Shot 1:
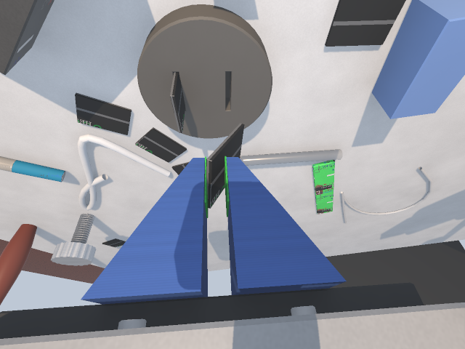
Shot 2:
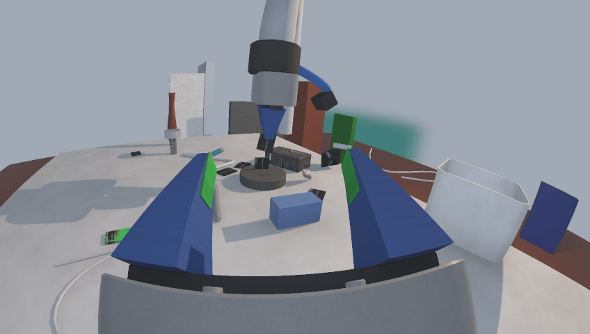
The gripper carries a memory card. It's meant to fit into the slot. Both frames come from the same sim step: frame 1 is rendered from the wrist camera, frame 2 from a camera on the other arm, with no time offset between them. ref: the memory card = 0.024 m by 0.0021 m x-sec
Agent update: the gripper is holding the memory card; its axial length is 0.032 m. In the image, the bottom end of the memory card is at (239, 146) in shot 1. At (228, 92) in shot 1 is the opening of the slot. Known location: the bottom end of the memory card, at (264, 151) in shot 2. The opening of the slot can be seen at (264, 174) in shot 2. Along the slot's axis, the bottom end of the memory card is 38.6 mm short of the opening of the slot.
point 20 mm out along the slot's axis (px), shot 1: (230, 116)
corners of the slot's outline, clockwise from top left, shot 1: (225, 71), (231, 71), (230, 110), (225, 110)

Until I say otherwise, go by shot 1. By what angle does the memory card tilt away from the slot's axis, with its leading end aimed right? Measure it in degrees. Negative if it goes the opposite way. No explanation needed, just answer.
24

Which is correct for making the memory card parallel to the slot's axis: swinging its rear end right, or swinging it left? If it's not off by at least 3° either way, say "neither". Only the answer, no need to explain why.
right

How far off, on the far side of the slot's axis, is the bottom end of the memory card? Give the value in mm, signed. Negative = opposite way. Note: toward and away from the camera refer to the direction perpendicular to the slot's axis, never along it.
3

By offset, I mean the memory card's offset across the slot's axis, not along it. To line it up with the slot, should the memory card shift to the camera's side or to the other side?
the camera's side
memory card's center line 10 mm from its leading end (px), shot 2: (265, 144)
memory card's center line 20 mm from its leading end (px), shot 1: (222, 169)
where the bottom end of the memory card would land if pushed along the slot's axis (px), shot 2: (263, 175)

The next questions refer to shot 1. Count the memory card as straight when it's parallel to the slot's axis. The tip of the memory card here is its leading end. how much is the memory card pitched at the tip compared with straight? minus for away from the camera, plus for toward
-20°
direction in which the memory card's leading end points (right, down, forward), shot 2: [-0.20, 0.96, -0.20]
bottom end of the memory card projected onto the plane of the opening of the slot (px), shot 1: (234, 97)
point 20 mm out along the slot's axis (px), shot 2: (265, 162)
